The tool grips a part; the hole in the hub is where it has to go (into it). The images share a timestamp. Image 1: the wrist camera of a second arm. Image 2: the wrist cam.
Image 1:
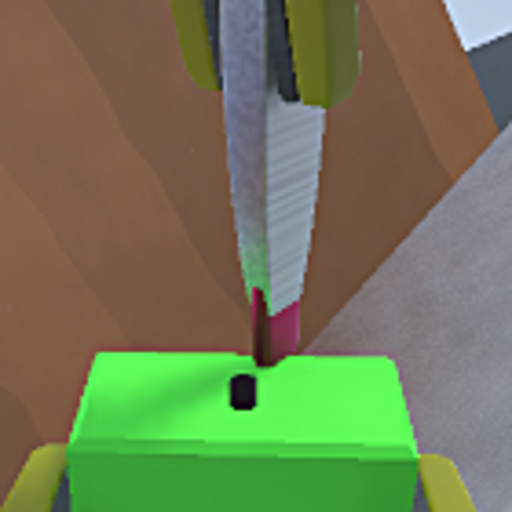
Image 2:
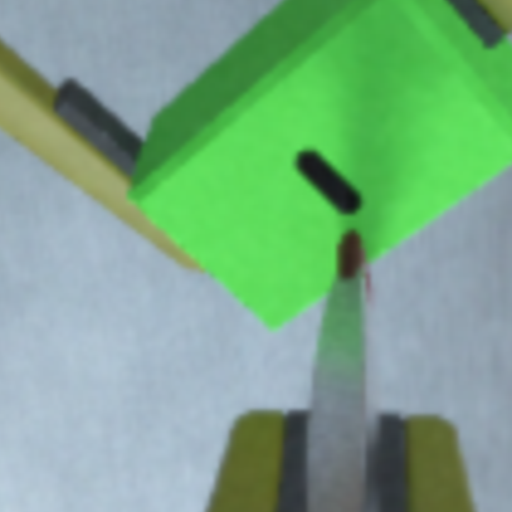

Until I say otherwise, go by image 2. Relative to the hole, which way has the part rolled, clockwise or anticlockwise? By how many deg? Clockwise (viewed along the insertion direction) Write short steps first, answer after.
Across its tip, its midline runs from [345, 259] to [365, 256]
Matched to the hole, that would run from [347, 263] to [363, 252]
So it's rolled about 31° clockwise
Answer: clockwise, 31°
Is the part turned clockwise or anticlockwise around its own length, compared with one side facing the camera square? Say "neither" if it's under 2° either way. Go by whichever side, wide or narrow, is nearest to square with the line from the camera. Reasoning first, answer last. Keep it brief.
Across its tip, its midline runs from [345, 259] to [365, 256]
Square to the camera, that would run from [345, 257] to [365, 258]
So it's rolled about 11° anticlockwise
Answer: anticlockwise
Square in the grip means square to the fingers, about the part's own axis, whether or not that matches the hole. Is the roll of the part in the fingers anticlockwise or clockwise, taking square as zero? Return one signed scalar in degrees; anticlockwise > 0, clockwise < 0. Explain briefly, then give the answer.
Across its tip, its midline runs from [345, 259] to [365, 256]
Square in the fingers, that would run from [345, 257] to [365, 258]
So it's rolled about 12° anticlockwise
Answer: +12
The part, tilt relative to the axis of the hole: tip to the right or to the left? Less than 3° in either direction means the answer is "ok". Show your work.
Tip at [355, 258]
30 mm back along its center line: [349, 470]
If it were straight, that would be at [332, 471]
The difference has a component of 15.9 px to the right
At about 12.32 px/mm, that's 15.9 / 12.32 = 1.3 mm
Its rear end leans asin(1.3 / 30) = 2° that way, so its tip points to the left
Answer: ok
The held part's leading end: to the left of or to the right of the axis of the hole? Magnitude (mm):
right, 3.4 mm
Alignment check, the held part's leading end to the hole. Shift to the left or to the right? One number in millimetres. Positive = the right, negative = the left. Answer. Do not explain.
-3.4
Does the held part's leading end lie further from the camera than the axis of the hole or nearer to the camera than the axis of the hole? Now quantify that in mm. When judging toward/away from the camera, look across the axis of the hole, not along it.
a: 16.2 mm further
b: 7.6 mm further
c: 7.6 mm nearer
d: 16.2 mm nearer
b
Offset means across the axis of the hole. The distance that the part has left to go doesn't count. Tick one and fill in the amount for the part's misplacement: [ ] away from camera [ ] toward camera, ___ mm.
Away from camera, 7.6 mm
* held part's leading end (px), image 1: [275, 358]
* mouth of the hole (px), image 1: [243, 391]
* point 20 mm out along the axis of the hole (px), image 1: [247, 189]
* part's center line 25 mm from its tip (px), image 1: [276, 106]
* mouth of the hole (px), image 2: [328, 182]
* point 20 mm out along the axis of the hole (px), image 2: [310, 314]
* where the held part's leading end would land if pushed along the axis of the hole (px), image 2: [355, 256]
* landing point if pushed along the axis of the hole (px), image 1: [275, 359]
